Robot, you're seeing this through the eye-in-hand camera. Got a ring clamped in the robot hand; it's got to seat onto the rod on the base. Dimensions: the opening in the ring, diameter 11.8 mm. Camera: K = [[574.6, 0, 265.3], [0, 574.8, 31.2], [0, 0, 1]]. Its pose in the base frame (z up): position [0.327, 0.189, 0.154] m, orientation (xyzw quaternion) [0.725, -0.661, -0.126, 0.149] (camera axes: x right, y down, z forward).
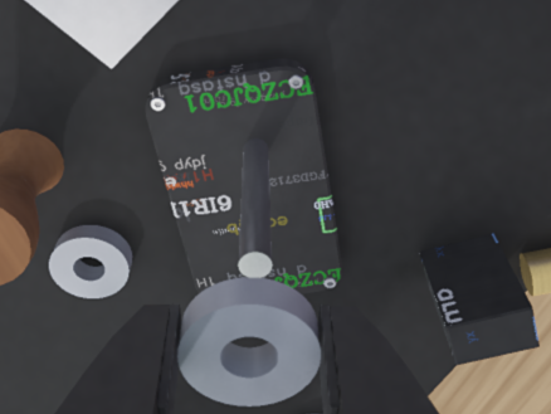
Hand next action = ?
Shift the ring 4.1 mm to the far side. Then slide it straight on.

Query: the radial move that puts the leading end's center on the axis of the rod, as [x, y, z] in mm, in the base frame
[-4.0, -1.4, 0.0]

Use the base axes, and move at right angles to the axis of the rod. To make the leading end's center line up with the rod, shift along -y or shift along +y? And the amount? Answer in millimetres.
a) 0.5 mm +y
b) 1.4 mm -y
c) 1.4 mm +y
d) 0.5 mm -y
b

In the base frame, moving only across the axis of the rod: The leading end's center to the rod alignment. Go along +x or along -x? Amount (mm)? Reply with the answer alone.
-x, 4.0 mm

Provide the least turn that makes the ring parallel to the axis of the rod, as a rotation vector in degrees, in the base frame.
[0, 0, 0]

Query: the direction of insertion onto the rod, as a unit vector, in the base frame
[0.00, 0.00, -1.00]
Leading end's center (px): (249, 327)
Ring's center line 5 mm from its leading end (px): (249, 348)
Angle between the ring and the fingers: 10.9°
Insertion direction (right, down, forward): [-0.01, -0.38, 0.92]
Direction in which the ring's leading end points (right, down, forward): [-0.01, -0.38, 0.92]
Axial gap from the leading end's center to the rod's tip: 21.7 mm
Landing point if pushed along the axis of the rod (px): (250, 252)
